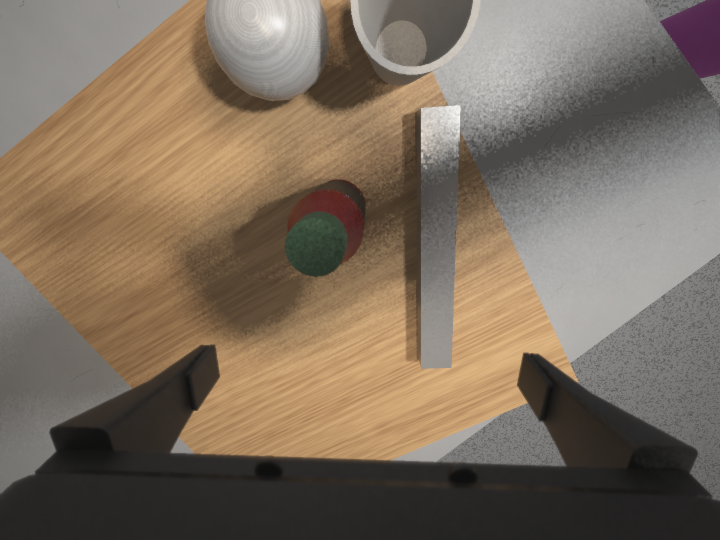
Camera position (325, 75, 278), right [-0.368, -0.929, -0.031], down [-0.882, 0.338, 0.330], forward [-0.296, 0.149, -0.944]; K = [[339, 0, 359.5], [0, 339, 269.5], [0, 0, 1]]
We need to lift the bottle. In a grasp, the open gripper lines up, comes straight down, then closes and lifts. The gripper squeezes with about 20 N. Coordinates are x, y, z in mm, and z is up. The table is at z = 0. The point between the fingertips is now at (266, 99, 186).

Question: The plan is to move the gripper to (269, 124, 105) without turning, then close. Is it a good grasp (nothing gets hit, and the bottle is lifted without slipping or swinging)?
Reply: No.

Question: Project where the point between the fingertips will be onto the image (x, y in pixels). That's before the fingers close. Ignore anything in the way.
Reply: (324, 287)

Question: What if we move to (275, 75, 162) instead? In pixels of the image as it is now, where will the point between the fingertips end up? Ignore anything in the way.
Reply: (419, 287)

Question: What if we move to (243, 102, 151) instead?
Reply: (379, 361)

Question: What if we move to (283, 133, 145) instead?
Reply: (280, 300)

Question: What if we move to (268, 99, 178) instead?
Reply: (365, 347)

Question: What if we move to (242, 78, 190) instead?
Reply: (454, 414)

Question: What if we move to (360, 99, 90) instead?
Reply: (301, 102)

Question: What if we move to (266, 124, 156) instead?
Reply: (310, 340)

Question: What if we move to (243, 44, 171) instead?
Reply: (534, 346)
